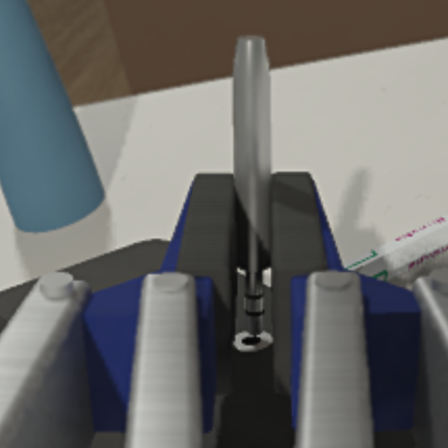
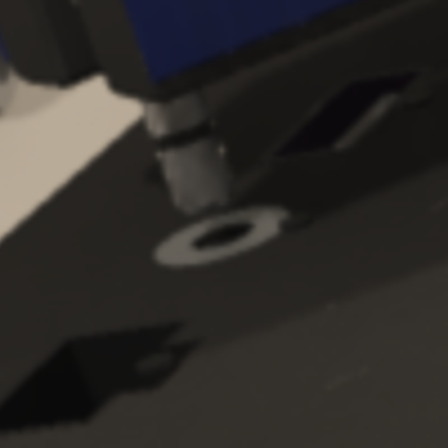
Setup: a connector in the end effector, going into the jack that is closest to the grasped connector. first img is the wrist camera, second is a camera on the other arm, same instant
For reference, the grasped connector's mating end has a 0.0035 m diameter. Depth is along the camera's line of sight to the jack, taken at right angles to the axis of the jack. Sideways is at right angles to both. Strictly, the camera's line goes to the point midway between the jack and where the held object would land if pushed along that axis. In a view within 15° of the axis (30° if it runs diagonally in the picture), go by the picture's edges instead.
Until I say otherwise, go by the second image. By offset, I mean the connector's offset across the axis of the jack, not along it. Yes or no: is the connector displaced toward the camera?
No
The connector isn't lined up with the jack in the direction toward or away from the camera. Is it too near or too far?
Too far
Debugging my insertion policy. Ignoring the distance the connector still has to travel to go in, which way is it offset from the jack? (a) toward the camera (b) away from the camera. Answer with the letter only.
b
